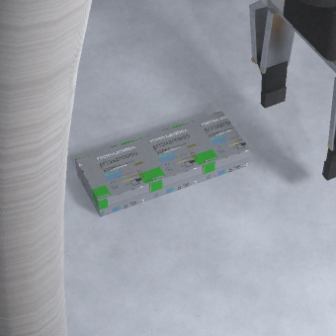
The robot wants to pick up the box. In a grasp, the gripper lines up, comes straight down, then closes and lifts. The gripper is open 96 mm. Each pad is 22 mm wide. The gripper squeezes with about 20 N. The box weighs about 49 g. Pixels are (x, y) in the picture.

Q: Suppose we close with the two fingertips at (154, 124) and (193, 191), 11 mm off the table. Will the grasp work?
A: Yes
